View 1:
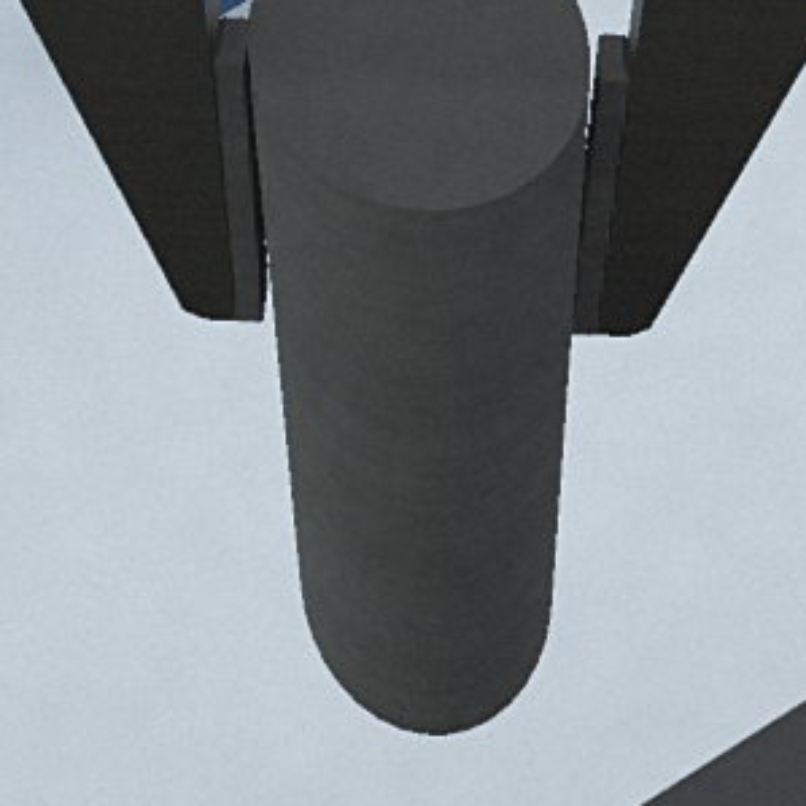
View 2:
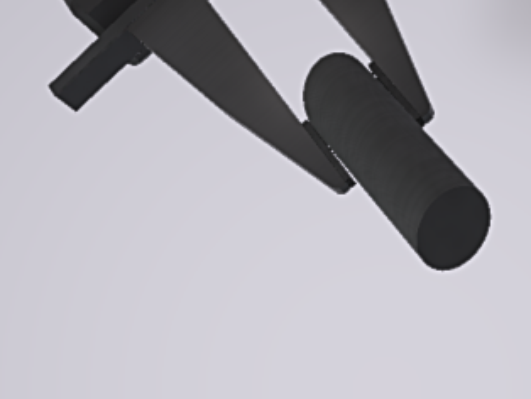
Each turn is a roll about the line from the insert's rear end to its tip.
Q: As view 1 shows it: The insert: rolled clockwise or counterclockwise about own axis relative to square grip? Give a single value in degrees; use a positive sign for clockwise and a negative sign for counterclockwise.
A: -8
